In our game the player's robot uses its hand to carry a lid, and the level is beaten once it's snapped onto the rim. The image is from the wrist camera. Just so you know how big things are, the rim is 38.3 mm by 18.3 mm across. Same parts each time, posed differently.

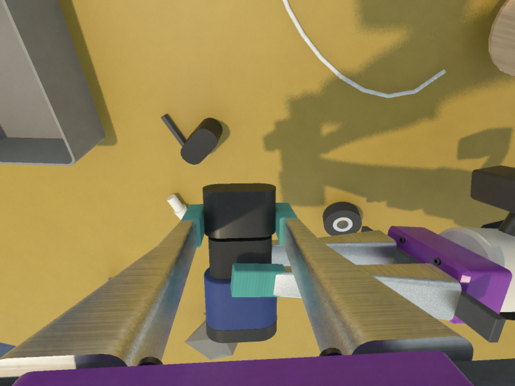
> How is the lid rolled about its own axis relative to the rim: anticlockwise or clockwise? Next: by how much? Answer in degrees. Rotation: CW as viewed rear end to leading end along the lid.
0°
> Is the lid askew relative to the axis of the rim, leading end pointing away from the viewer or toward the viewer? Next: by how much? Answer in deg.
0°
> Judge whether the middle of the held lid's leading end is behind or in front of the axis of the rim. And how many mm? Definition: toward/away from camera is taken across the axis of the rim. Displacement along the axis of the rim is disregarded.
0 mm
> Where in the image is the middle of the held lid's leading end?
(240, 231)

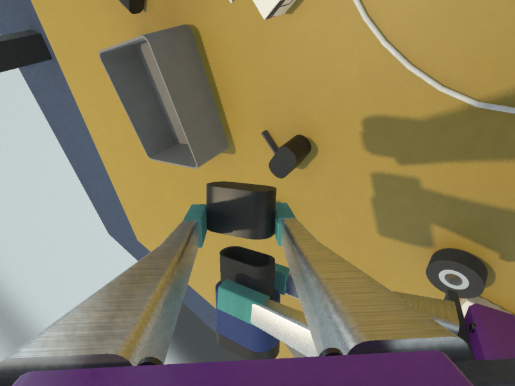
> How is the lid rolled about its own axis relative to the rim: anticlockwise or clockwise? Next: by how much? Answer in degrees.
9° anticlockwise
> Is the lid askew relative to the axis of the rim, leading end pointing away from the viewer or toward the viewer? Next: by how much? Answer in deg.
3° toward
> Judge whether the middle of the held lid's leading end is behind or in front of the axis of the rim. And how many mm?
6 mm in front
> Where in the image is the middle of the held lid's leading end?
(239, 230)

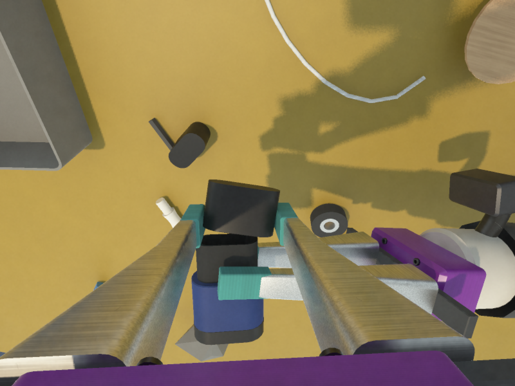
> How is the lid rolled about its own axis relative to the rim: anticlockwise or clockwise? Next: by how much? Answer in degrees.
2° clockwise
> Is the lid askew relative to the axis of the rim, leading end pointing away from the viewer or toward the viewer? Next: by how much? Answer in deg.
6° toward
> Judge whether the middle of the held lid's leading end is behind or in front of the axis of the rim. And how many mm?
5 mm in front
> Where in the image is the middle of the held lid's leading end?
(238, 229)

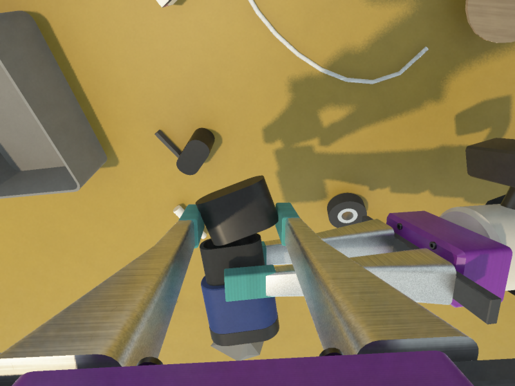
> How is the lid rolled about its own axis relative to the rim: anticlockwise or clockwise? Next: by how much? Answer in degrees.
2° anticlockwise
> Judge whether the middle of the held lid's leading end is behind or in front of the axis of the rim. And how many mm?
5 mm in front
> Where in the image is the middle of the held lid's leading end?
(246, 230)

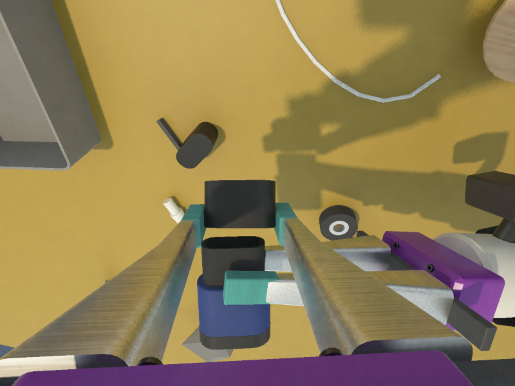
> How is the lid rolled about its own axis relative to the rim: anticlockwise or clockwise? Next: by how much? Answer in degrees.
10° clockwise
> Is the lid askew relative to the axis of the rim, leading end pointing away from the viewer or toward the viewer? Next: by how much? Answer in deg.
17° toward
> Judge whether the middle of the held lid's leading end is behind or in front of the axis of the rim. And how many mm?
1 mm in front
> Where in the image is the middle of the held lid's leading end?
(240, 226)

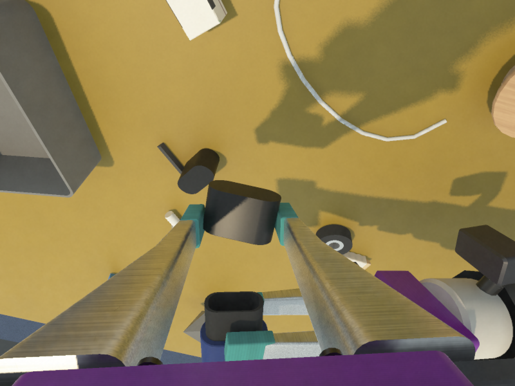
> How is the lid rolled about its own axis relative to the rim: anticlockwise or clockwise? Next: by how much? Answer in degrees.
10° clockwise
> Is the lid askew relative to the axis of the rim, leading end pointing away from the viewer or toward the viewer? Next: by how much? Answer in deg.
3° toward
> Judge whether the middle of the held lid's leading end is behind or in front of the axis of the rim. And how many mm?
5 mm behind
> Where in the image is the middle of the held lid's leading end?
(237, 231)

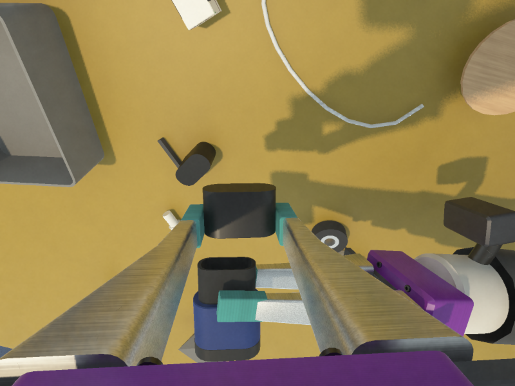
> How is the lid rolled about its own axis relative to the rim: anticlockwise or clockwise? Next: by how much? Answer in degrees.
0°
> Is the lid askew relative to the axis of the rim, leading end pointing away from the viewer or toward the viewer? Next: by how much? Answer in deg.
0°
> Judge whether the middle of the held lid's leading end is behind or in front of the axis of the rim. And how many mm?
11 mm in front
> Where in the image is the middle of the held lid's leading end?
(240, 231)

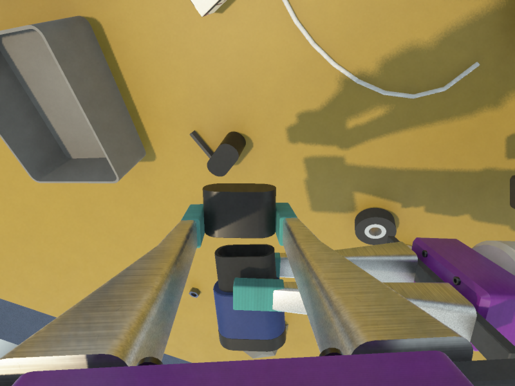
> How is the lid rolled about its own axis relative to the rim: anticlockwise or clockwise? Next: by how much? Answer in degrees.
5° anticlockwise
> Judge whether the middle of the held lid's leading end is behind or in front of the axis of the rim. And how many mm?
6 mm in front
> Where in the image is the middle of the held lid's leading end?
(240, 231)
